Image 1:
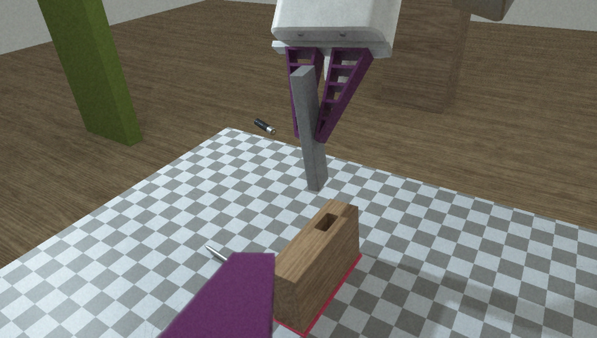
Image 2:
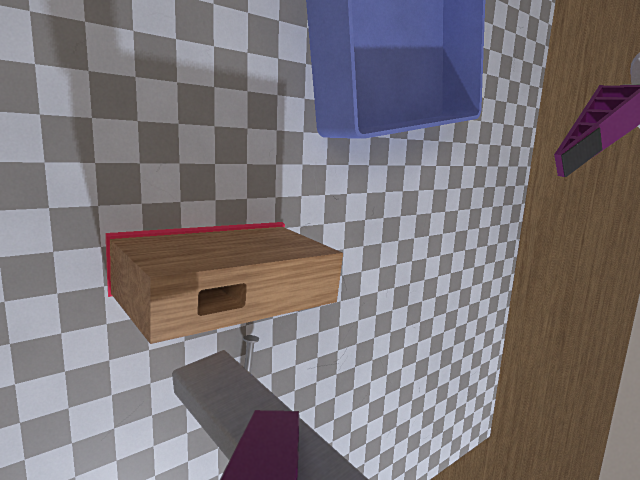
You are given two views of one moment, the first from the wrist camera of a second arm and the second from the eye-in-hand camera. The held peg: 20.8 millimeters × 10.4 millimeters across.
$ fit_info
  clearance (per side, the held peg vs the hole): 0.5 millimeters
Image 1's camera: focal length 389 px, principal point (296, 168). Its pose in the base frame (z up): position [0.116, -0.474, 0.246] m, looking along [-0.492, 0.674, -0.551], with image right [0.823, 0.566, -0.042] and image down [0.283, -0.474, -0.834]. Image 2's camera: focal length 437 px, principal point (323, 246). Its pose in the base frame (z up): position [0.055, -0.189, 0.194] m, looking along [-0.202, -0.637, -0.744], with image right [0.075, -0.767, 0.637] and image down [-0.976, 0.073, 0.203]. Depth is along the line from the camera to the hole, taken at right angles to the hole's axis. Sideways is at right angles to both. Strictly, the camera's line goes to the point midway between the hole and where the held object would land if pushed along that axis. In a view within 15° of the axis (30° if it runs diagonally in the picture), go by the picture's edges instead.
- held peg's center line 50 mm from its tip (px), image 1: (310, 130)
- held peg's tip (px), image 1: (318, 183)
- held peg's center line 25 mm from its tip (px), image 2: (237, 409)
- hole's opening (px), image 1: (326, 221)
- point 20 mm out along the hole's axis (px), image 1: (324, 201)
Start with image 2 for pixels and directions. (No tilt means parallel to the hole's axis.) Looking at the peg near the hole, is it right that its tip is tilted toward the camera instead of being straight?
Yes
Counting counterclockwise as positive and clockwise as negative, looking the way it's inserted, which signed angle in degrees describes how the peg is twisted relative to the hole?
7.0°
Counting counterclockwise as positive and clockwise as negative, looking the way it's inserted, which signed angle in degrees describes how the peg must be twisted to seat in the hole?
-7.0°
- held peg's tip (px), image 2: (200, 371)
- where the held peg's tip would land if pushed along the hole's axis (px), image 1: (320, 204)
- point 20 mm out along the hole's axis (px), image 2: (247, 318)
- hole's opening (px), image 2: (222, 299)
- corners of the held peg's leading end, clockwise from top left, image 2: (171, 370), (225, 348), (227, 371), (174, 395)
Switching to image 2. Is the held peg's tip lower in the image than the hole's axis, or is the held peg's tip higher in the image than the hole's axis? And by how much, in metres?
lower, 0.025 m
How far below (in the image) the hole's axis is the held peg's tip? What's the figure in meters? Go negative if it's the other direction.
0.025
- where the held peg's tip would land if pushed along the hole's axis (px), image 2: (178, 346)
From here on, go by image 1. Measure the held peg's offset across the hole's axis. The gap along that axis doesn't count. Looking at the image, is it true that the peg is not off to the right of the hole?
Yes
